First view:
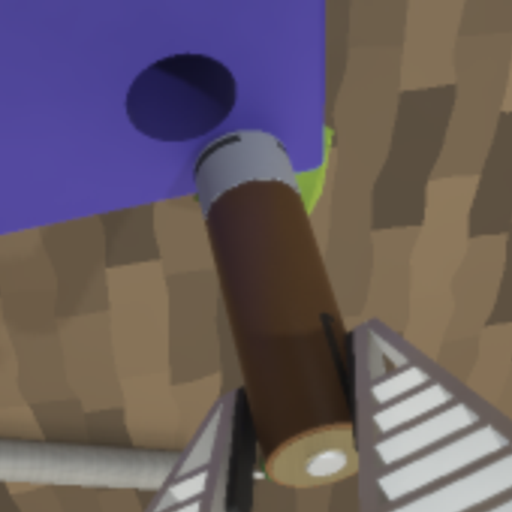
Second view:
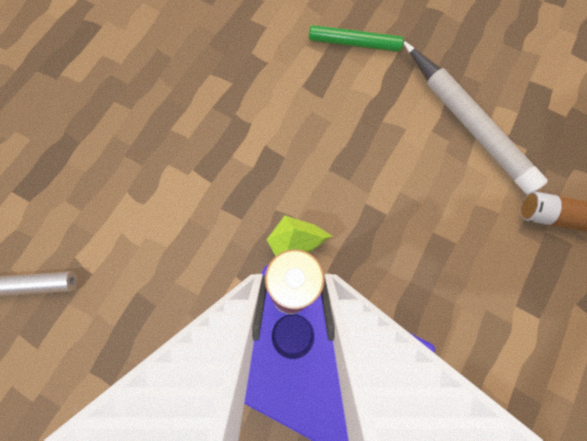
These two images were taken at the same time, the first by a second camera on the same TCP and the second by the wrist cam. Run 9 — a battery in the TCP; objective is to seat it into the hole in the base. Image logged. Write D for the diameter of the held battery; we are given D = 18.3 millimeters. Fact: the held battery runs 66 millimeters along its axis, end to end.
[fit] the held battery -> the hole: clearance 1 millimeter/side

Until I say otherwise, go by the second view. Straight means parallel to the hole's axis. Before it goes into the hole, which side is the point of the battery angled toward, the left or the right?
It's angled toward the left.
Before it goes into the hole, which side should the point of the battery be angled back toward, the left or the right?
It should be angled back toward the right.
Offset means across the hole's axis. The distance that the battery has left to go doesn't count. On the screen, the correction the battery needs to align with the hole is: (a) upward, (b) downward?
(b) downward
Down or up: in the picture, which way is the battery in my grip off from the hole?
up
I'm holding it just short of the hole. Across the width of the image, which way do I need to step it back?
To the right.
